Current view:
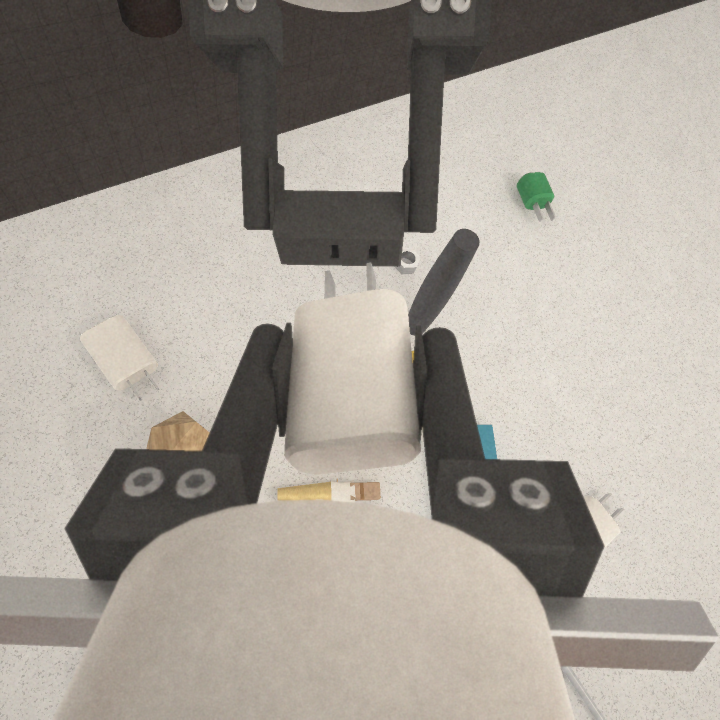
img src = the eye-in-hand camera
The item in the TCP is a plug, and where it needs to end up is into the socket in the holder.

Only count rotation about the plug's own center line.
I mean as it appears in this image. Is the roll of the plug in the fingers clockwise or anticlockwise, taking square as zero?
anticlockwise

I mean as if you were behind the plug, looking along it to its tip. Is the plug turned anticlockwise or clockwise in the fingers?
anticlockwise

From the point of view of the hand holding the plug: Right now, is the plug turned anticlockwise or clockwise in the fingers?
anticlockwise
